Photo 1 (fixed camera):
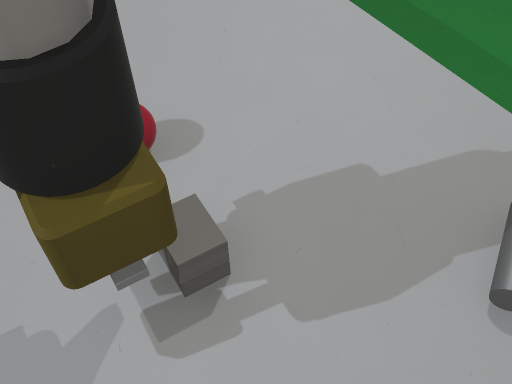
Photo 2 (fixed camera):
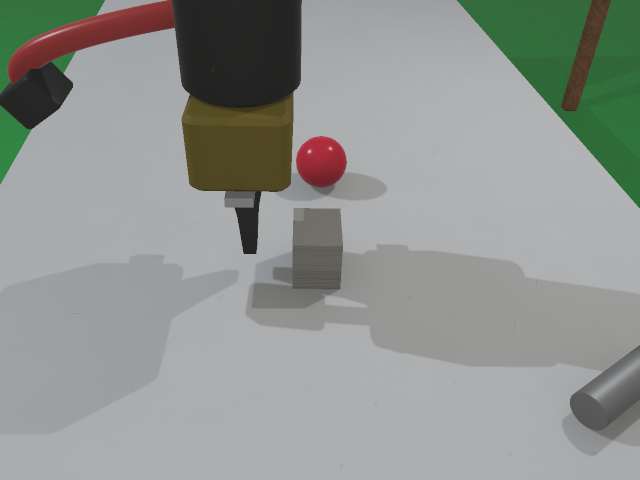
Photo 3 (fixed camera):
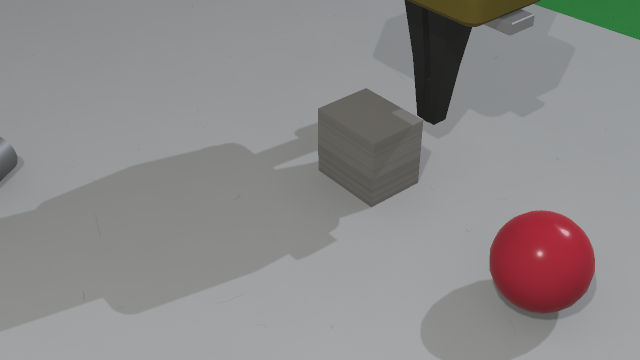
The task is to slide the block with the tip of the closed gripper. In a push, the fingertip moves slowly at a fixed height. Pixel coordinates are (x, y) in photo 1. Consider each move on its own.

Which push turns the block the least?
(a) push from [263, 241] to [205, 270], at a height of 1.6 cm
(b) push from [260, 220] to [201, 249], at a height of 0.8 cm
(b)

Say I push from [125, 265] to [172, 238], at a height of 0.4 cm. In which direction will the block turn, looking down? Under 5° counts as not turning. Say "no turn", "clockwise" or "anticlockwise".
clockwise

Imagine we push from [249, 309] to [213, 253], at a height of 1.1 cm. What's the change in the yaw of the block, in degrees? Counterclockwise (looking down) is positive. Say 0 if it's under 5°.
18
